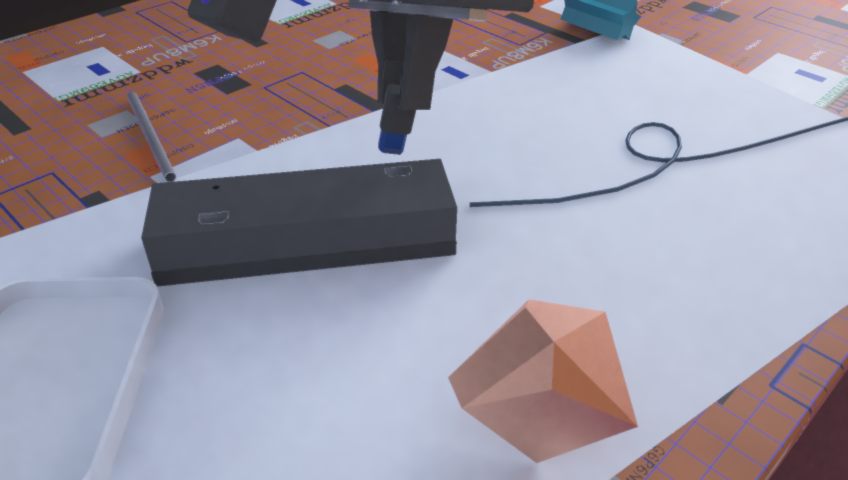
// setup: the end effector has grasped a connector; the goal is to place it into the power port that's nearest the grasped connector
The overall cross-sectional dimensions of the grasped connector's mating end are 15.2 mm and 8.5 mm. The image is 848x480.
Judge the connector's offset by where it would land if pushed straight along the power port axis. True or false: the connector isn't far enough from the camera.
False
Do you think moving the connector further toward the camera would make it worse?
No
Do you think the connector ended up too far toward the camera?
No
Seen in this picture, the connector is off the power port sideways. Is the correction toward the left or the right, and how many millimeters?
Toward the right, 4.5 mm
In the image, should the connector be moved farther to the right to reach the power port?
Yes
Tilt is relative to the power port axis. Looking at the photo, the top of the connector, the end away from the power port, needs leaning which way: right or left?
left
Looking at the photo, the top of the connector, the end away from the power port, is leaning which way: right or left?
right
